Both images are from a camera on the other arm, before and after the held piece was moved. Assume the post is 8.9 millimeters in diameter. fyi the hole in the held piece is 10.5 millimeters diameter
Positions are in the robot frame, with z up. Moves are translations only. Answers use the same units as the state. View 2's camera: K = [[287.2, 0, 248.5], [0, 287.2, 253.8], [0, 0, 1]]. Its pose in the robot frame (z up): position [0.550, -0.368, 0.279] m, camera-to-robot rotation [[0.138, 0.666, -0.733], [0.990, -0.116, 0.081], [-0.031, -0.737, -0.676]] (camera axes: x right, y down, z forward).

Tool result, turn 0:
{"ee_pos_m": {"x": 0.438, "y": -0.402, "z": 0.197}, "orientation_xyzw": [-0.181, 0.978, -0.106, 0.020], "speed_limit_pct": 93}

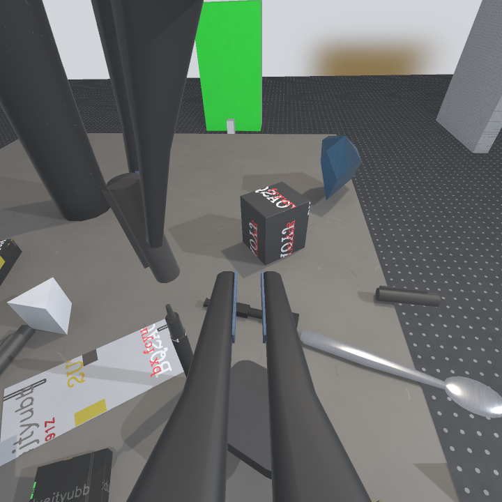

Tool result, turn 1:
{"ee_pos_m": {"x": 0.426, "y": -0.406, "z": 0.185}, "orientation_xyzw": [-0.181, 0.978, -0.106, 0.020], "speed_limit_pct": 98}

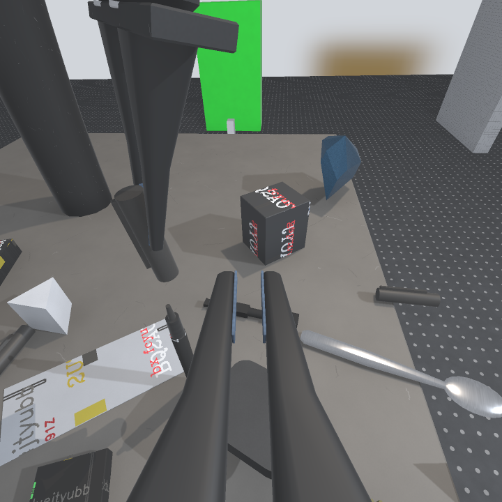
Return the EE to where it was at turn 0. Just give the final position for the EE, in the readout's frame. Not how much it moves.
{"x": 0.438, "y": -0.402, "z": 0.197}
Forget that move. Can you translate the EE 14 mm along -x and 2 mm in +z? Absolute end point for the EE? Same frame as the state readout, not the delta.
{"x": 0.412, "y": -0.406, "z": 0.187}
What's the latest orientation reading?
[-0.181, 0.978, -0.106, 0.020]
